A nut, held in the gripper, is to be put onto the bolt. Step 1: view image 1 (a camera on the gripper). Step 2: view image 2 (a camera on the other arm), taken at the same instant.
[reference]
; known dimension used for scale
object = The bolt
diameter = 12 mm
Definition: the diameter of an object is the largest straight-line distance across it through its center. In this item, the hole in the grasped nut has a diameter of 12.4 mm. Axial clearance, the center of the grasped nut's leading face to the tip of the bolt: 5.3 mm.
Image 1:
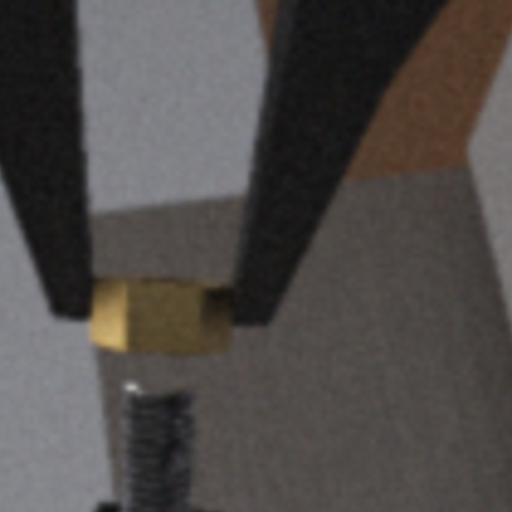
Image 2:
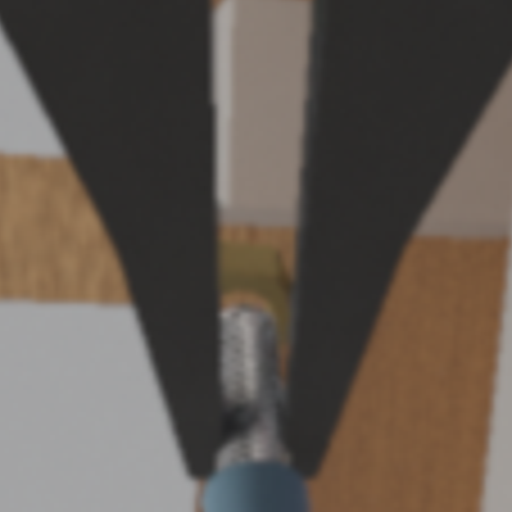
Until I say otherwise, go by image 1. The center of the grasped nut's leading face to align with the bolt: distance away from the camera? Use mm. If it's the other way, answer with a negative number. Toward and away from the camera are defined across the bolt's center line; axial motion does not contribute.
-2.1
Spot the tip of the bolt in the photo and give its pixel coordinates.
[160, 382]
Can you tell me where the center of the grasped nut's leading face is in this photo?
[159, 346]
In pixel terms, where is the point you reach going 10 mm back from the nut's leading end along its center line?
[163, 282]
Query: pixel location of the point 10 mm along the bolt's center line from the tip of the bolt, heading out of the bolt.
[162, 318]
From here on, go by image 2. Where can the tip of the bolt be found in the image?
[244, 330]
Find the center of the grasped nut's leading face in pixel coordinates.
[240, 322]
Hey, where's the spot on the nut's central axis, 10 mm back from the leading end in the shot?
[240, 291]
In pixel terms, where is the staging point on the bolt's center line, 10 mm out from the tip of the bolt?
[242, 296]
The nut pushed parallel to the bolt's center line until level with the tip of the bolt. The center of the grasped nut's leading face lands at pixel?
[241, 340]
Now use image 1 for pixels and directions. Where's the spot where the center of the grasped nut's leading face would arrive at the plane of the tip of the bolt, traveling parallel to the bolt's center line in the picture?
[158, 379]
